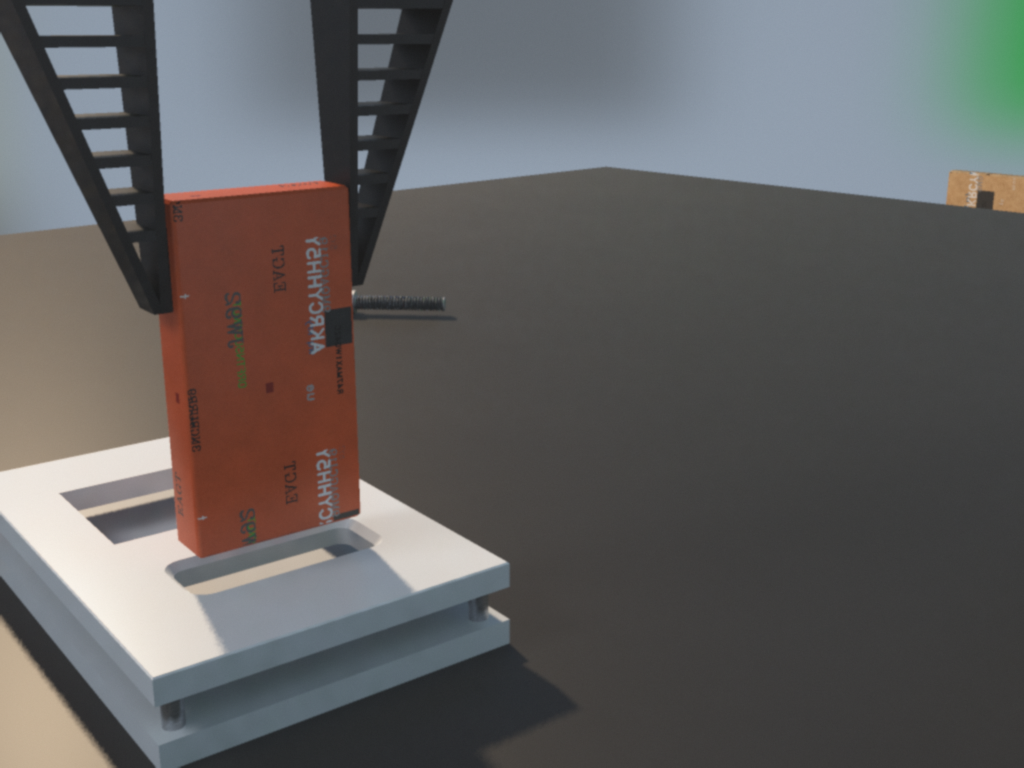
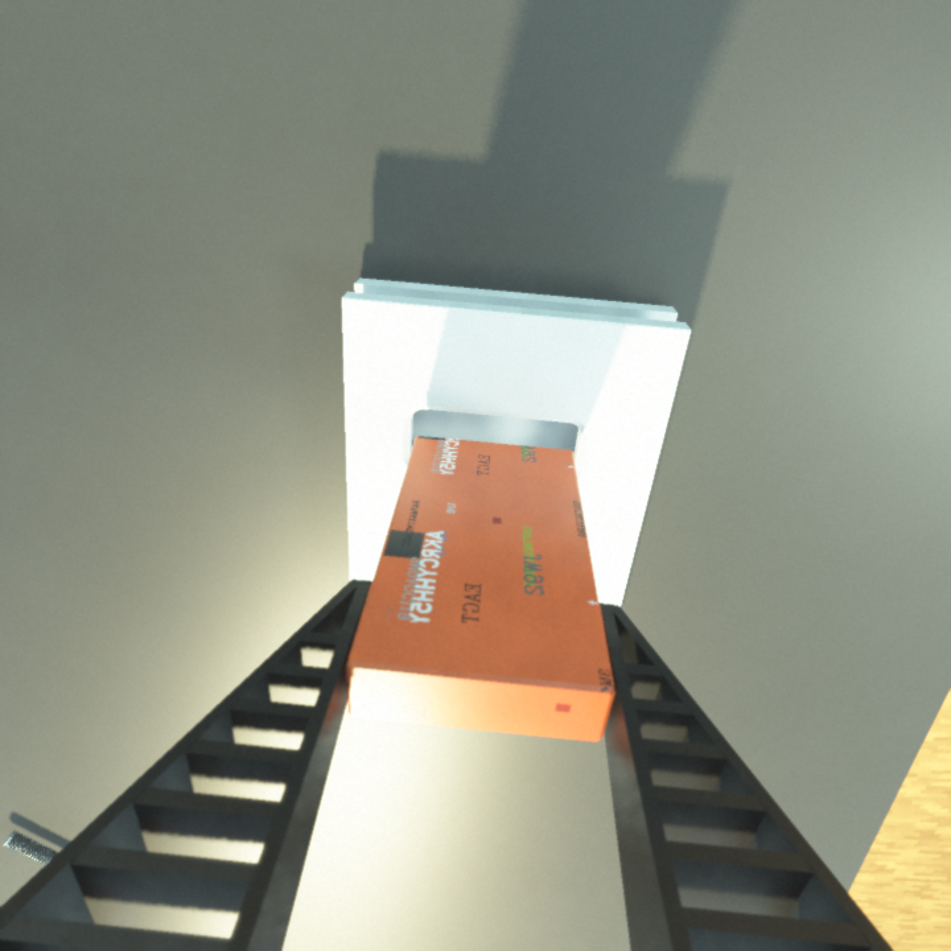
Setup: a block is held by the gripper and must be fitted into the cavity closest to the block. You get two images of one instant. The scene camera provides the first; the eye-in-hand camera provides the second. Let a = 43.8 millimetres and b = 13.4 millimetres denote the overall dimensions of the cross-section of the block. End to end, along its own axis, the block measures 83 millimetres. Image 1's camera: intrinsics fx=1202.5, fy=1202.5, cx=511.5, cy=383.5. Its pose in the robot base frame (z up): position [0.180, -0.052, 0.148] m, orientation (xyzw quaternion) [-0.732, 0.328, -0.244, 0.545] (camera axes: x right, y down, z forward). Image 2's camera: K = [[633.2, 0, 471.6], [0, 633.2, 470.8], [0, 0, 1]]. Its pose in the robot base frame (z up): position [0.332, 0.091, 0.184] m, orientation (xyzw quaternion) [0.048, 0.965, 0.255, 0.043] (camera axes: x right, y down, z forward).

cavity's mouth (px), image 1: (276, 553)
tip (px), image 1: (272, 528)
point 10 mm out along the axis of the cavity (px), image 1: (274, 516)
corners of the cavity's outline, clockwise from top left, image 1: (168, 566), (344, 518), (379, 541), (198, 593)
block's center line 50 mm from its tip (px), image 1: (259, 332)
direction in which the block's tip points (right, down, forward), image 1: [0.00, 0.96, 0.29]
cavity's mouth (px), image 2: (493, 447)
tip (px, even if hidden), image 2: (492, 462)
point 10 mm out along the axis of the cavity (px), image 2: (492, 464)
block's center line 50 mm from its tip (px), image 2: (485, 577)
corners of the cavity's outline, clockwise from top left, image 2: (410, 410), (582, 426), (572, 482), (408, 466)
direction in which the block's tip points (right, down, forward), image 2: [0.06, -0.50, 0.87]
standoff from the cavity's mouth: 6.1 mm
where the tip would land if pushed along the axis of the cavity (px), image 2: (493, 452)
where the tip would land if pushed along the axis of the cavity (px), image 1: (273, 551)
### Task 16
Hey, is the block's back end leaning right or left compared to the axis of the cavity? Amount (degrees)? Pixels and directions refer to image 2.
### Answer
0.0°
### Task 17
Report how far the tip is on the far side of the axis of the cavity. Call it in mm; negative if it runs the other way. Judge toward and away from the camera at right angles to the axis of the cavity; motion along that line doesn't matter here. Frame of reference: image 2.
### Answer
1.7
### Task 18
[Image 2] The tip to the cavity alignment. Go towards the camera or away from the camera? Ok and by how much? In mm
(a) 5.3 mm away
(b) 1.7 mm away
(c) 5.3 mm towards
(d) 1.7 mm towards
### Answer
d
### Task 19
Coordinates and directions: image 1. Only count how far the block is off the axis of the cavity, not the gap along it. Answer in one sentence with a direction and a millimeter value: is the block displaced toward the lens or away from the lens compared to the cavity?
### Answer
It is displaced 1.5 mm away from the lens.
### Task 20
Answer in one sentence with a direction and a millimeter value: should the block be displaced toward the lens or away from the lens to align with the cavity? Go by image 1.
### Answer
It should be displaced 1.5 mm toward the lens.
